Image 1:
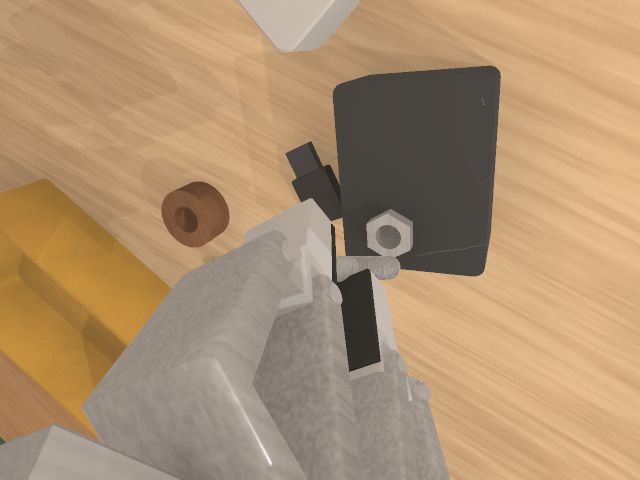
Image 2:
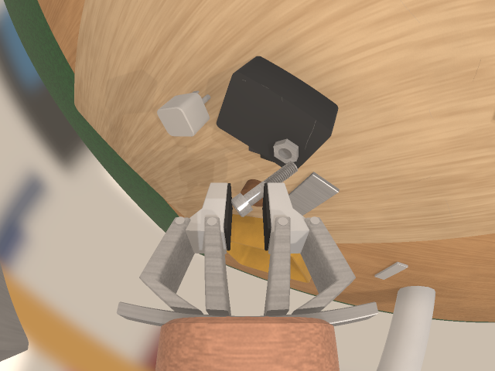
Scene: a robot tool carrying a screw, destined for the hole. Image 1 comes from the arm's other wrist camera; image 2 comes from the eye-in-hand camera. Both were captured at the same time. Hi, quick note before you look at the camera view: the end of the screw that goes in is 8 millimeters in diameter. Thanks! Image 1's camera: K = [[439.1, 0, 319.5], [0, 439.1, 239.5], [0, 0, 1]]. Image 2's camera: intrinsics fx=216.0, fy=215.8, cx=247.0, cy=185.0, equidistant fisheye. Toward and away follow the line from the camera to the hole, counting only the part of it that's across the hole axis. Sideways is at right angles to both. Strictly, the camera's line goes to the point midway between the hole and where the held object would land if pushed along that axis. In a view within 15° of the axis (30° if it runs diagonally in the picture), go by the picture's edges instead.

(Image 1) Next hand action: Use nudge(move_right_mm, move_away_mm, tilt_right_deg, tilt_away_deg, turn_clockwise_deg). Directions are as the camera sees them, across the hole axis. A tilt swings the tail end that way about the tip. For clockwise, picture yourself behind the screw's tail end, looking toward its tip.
nudge(-6.4, -5.4, 31, 9, 0)
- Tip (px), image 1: [391, 267]
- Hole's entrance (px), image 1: [388, 237]
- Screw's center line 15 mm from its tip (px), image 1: [362, 268]
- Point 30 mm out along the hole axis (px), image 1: [361, 277]
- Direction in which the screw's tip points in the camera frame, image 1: [0.72, 0.03, 0.70]
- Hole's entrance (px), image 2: [285, 153]
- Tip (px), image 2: [293, 166]
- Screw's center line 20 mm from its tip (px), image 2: [268, 185]
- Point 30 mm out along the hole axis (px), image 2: [267, 188]
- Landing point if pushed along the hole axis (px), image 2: [297, 158]
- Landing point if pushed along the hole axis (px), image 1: [396, 258]
